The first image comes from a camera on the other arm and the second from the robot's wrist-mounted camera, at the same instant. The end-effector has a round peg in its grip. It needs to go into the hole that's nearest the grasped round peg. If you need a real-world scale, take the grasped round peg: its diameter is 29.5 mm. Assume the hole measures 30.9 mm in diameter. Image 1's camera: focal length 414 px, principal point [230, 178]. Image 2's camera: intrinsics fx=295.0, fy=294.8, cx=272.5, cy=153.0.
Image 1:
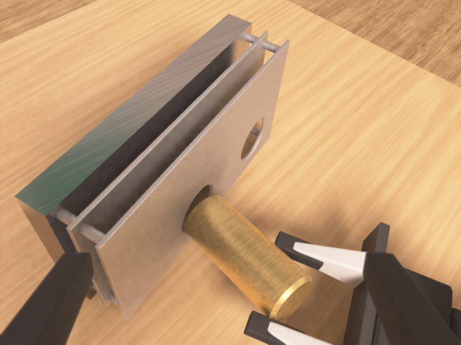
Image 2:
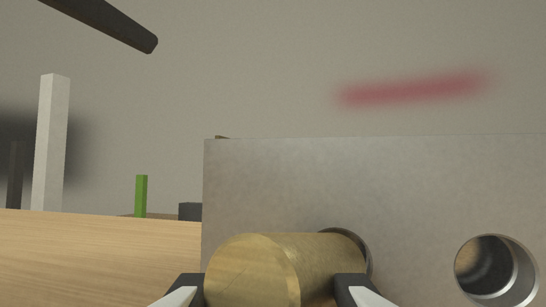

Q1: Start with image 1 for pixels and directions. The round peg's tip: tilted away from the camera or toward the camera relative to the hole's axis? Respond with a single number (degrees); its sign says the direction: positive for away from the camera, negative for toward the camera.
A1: +17
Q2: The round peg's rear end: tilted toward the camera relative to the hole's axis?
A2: yes
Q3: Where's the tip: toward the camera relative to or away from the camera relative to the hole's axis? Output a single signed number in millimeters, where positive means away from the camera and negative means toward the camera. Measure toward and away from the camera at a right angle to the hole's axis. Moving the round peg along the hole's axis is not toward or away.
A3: -0.4
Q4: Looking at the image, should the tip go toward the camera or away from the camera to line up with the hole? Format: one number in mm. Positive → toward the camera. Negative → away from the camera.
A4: -0.4
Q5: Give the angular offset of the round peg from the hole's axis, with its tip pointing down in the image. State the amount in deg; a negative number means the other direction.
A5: -12
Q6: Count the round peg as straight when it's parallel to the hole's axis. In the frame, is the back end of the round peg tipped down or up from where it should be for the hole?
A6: down
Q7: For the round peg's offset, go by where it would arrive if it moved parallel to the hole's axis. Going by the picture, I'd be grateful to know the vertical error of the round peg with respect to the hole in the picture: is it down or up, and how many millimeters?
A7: Down, 1.1 mm
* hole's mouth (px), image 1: [198, 209]
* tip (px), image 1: [203, 214]
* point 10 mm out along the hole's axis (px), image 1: [212, 217]
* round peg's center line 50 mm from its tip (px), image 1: [262, 271]
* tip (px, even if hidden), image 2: [334, 265]
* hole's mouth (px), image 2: [336, 262]
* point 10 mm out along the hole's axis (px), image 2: [337, 269]
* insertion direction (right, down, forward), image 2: [0.19, 0.09, 0.98]
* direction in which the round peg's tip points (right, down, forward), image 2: [0.49, 0.23, 0.84]
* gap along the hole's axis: 4.6 mm
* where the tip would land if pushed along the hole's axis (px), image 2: [333, 263]
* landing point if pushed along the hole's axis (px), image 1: [196, 210]
